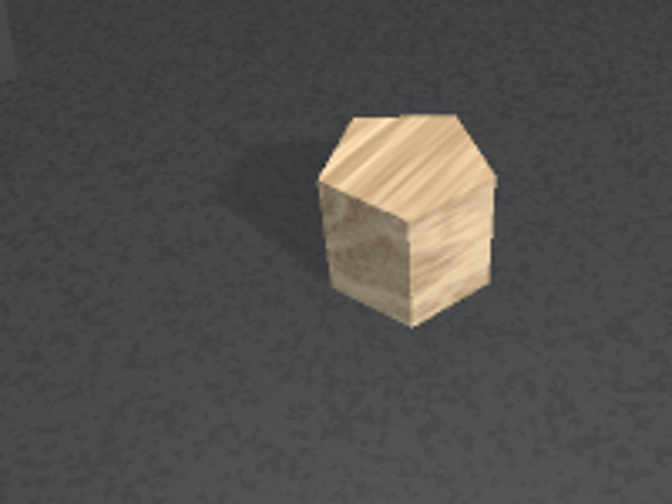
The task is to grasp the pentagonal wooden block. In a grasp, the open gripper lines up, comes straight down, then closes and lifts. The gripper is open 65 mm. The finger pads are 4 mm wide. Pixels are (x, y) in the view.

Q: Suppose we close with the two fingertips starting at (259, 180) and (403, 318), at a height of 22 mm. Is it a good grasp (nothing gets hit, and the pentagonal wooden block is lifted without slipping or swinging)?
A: No.
